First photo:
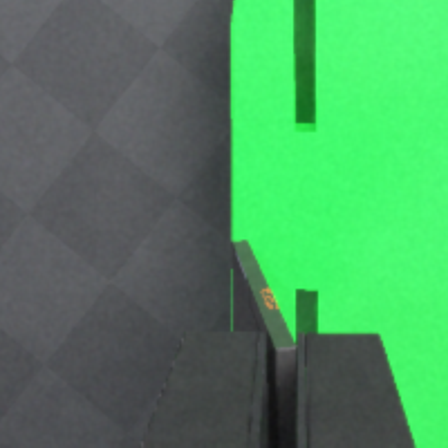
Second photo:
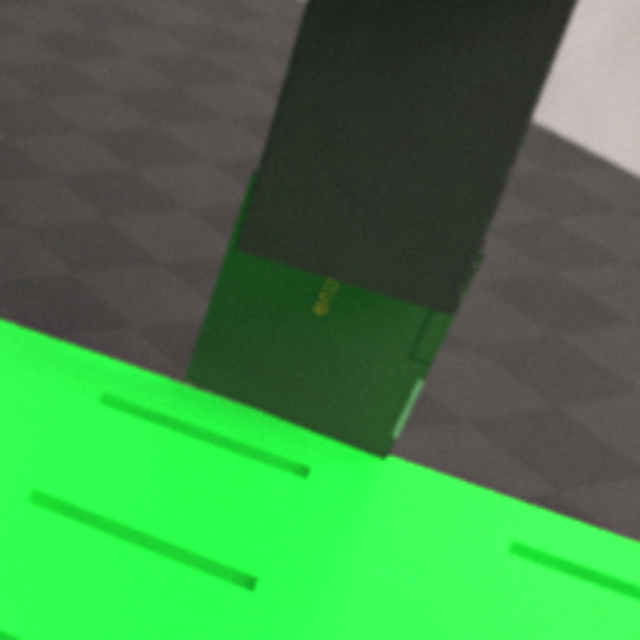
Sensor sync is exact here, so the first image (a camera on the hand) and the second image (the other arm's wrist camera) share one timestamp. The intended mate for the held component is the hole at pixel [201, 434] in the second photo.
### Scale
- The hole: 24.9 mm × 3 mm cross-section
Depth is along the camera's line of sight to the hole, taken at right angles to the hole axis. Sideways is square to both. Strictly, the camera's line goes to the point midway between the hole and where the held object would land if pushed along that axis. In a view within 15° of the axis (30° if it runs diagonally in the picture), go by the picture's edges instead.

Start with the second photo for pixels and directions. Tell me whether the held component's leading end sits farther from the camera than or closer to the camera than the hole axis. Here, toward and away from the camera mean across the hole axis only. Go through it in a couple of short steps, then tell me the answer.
The second photo: leading end at x=283, y=415, hole at x=201, y=434
The first photo: leading end at x=240, y=332, hole at x=306, y=383
Let g be the gap along the axis, d the offset away from the second photo's camera, and s the offset to the right in the second photo
s ≈ 8.0 mm
In the second photo it looks 4.9 mm out along the axis: 0.85 g + 0.52 d - 0.01 s = 4.9
In the first photo it looks -8.7 mm across the axis (right is positive): -1.0 d - 0.08 s = -8.7
Solving: g = 0.9 mm, d = 8.1 mm
Answer: farther
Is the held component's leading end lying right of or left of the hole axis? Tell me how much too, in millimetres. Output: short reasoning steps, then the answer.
Leading end at x=283, y=415, hole at x=201, y=434
Gap along the axis ≈ 1.0 mm
Pushed straight in, it lands at x=281, y=422
Its miss has a component of 72.3 px right
Scale that way ≈ 9.04 px/mm
Offset = 72.3 / 9.04 = 8.0 mm
Answer: 8.0 mm right
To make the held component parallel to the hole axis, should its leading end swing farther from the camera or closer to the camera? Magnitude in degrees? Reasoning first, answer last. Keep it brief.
If it were straight, the held component would be seen about 60° from end-on
It's seen about 48° from end-on
Its rear end leans 60 - 48 = 12° closer to the camera, so its leading end points farther from the camera
Answer: 12 degrees closer
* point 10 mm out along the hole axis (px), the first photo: x=307, y=429
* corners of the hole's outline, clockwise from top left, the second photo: x=103, y=392, x=313, y=467, x=307, y=480, x=95, y=402
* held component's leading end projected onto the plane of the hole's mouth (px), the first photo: x=241, y=328
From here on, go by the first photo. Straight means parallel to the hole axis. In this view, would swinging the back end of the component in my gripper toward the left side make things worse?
No
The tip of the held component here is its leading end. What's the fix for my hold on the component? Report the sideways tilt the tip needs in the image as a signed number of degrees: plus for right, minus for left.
12°
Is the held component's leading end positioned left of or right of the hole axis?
left
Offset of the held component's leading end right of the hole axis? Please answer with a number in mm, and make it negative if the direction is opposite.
-9.2
